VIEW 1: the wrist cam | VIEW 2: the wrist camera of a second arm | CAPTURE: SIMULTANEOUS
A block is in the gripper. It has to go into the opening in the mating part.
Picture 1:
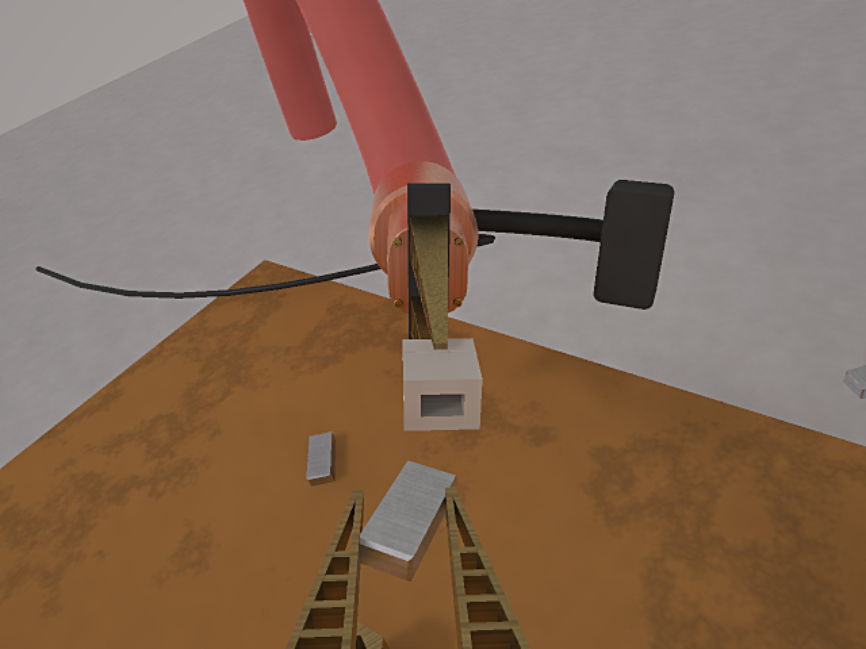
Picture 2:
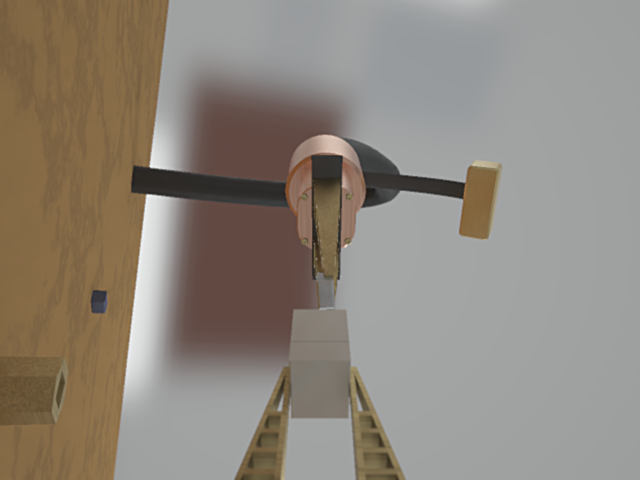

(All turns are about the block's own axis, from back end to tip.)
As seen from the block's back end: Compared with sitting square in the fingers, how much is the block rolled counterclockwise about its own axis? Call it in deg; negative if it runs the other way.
-4

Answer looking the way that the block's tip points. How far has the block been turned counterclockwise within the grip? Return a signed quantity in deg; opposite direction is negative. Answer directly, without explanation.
-4
